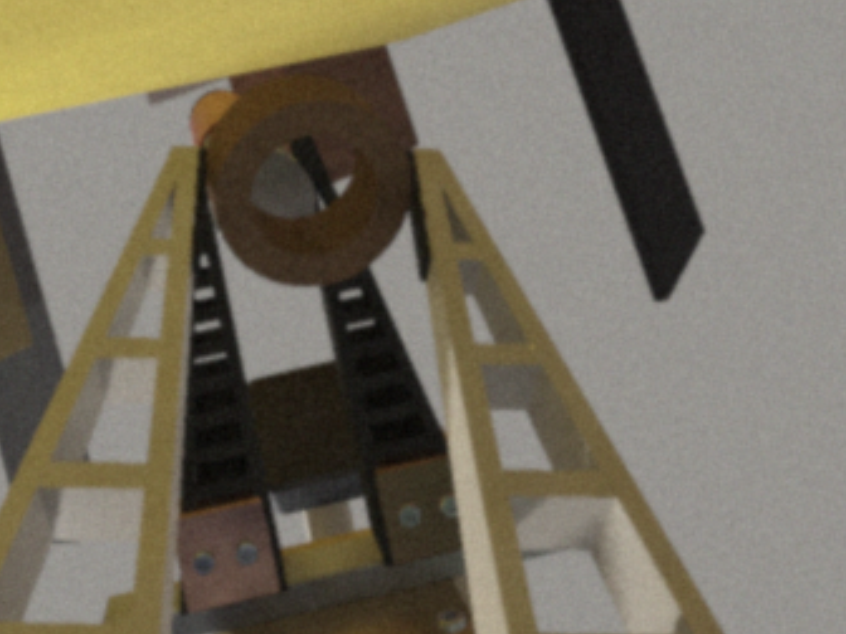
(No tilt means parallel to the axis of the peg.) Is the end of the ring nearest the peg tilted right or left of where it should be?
left

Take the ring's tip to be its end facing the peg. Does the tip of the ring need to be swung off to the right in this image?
Yes.

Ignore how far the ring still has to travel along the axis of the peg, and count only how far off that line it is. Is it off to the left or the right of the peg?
right

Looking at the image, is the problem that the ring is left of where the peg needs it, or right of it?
It's right of it.

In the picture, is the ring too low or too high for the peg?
It's too high in the picture.

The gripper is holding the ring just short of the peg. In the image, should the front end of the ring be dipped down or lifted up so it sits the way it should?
down

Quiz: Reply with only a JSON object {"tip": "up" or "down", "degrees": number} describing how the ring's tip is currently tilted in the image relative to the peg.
{"tip": "up", "degrees": 15}
